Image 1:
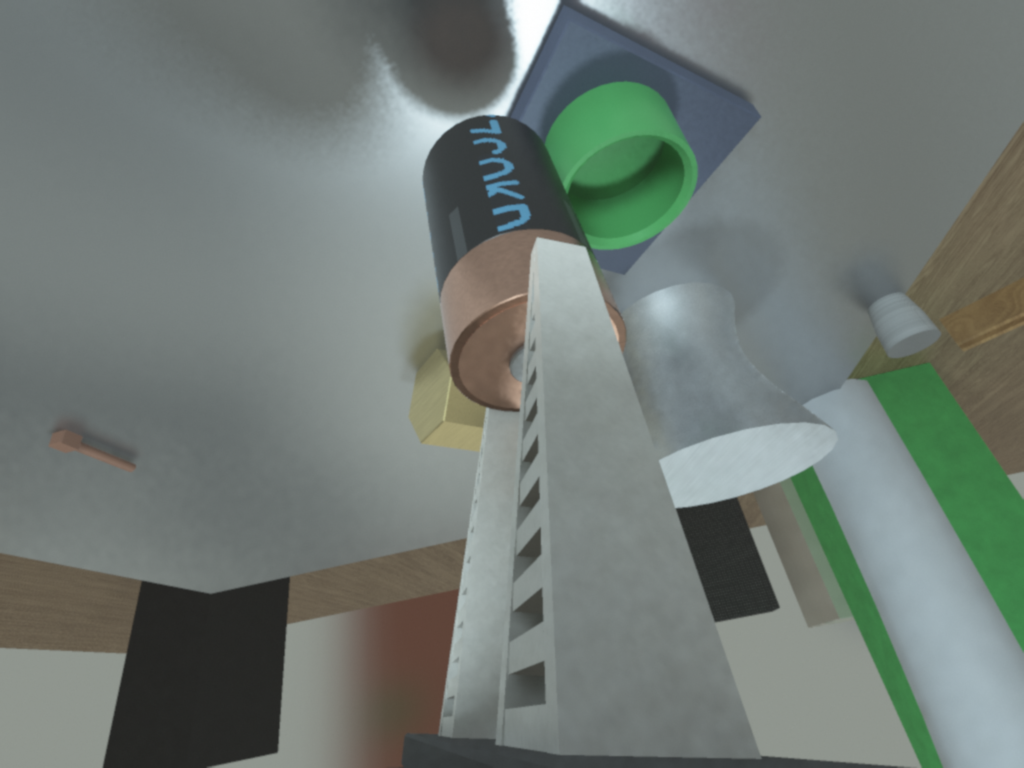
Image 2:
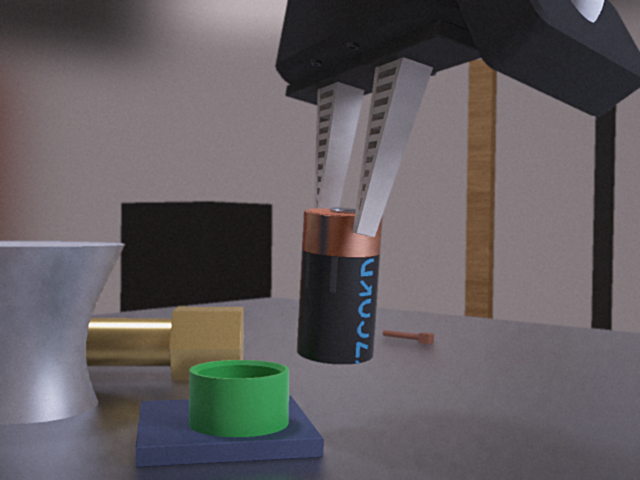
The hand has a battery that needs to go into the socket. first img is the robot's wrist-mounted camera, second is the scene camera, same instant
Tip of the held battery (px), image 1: (488, 180)
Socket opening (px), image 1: (626, 196)
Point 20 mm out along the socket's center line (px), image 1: (646, 245)
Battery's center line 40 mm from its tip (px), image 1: (517, 284)
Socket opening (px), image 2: (239, 368)
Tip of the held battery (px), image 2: (334, 353)
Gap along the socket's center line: 4.2 mm
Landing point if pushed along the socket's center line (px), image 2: (334, 363)
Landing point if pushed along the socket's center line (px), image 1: (486, 170)
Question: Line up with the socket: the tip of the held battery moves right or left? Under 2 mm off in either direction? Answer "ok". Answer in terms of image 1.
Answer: Right
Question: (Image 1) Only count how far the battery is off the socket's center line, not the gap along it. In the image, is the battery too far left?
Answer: Yes
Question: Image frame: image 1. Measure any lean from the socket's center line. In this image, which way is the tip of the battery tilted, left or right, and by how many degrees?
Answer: Left, 4 degrees
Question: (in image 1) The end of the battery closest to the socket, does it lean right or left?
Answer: It leans left.
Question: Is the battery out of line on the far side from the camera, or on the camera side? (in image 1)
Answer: On the camera side, 24.6 mm.
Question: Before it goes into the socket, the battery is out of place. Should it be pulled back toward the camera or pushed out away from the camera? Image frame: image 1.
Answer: Pushed out
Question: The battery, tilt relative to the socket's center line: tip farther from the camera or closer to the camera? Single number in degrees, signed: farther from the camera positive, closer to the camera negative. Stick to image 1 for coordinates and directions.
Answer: 6
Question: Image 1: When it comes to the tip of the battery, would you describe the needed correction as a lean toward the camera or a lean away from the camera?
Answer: Toward
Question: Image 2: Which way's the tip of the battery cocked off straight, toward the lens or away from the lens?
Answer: Away
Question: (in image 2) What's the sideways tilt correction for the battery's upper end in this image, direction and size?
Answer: Left, 2°
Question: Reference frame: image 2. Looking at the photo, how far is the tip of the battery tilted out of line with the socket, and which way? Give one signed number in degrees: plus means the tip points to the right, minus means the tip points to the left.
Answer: -2°
